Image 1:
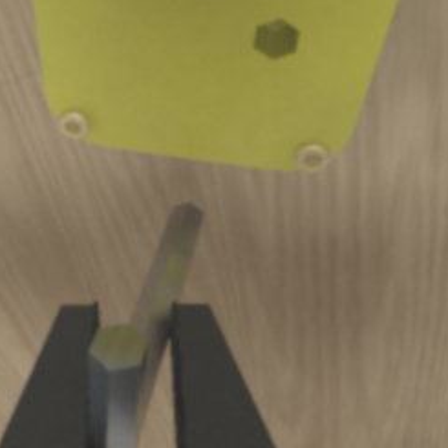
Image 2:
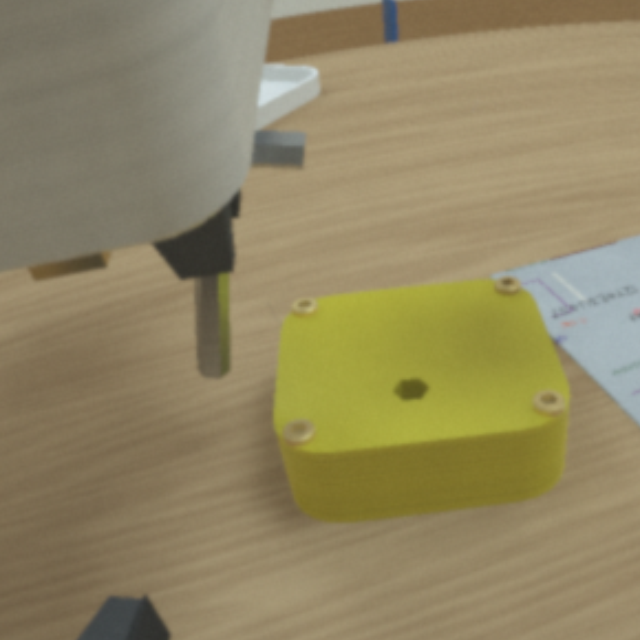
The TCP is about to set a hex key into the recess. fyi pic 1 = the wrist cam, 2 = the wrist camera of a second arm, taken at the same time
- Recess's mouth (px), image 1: (276, 39)
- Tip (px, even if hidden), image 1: (188, 214)
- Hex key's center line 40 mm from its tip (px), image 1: (132, 380)
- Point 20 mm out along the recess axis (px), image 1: (273, 122)
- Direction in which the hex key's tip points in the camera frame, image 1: [0.27, -0.49, 0.83]
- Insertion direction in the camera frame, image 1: [0.19, -0.66, 0.73]
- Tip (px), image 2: (214, 371)
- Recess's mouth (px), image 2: (411, 389)
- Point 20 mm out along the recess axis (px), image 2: (402, 305)
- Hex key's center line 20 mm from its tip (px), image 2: (211, 286)
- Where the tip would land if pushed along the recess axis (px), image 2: (216, 380)
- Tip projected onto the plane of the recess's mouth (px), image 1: (189, 206)
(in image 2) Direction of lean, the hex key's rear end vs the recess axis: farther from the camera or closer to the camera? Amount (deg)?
Farther, 3.5 degrees
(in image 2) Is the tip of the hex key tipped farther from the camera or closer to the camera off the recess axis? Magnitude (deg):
Closer, 3.5 degrees
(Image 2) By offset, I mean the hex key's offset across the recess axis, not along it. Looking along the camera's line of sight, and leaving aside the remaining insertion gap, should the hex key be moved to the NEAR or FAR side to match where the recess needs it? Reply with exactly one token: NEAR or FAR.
NEAR
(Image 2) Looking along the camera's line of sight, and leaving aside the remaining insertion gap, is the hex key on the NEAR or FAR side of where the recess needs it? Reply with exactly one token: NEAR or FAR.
FAR
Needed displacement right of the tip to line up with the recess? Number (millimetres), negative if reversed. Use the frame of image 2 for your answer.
38.9
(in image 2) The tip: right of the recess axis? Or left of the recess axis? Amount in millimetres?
Left, 38.9 mm
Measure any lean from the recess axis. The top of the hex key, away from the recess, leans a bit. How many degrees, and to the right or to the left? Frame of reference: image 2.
11.6° to the right
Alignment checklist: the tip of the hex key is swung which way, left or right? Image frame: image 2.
left
